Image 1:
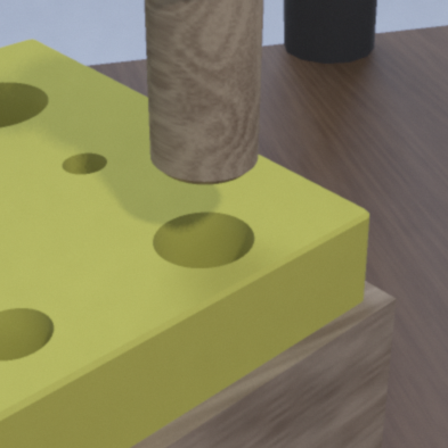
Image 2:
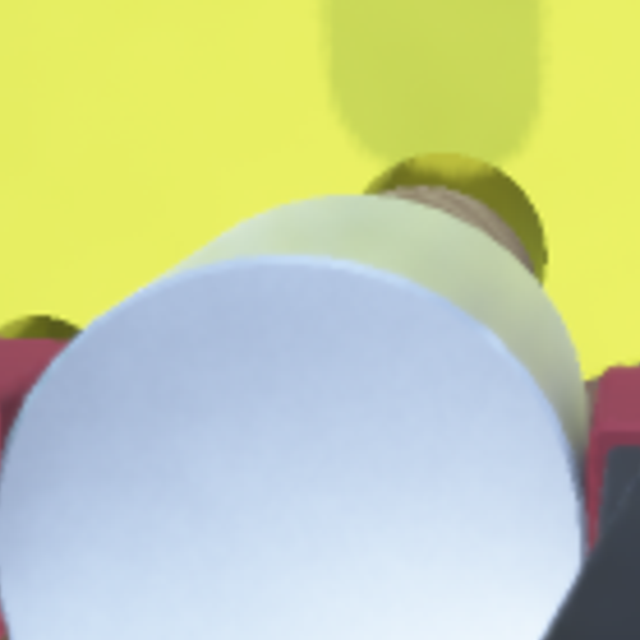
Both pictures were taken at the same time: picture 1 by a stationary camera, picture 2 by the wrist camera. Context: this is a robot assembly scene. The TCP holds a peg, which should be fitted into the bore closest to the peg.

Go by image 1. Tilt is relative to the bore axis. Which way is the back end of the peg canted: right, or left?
It's canted right.
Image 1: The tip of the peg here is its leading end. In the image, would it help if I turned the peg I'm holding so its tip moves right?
Yes
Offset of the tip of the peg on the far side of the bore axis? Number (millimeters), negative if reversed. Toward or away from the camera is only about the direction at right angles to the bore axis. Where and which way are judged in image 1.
-0.6
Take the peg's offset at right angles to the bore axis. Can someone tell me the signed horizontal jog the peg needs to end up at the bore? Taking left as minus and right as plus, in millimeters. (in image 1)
-1.3 mm
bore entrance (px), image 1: (203, 238)
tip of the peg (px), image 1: (204, 162)
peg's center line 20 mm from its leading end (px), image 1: (204, 88)
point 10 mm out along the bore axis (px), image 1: (201, 207)
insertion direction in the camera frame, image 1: [-0.01, 0.81, 0.59]
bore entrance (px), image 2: (444, 255)
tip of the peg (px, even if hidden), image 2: (424, 298)
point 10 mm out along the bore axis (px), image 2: (433, 268)
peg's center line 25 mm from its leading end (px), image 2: (398, 348)
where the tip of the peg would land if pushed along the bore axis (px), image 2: (453, 262)
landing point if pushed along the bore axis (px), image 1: (209, 239)
